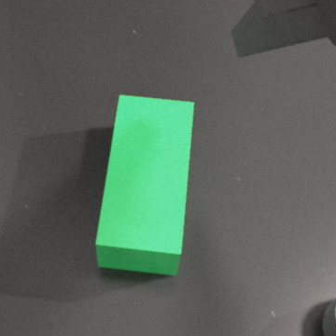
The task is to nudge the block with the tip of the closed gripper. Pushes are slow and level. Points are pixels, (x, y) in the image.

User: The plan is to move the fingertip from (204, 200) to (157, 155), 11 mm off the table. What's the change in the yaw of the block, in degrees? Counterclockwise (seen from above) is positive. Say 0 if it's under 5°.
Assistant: 24
